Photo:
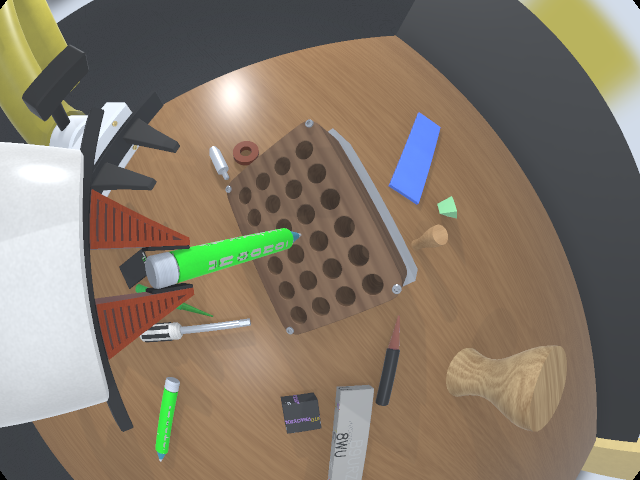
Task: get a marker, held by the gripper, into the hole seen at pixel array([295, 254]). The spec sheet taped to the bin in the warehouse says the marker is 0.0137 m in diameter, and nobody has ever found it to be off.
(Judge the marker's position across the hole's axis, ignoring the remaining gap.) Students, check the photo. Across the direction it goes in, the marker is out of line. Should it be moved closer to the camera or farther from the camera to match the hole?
Farther
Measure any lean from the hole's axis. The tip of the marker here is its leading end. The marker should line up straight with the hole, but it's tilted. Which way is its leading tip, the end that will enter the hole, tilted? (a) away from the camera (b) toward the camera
b
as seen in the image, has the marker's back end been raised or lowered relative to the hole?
it's been lowered.
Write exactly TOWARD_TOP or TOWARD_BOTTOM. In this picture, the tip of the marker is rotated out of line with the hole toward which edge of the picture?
TOWARD_TOP
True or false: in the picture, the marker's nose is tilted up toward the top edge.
True
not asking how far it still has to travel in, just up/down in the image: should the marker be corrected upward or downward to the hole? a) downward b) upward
a
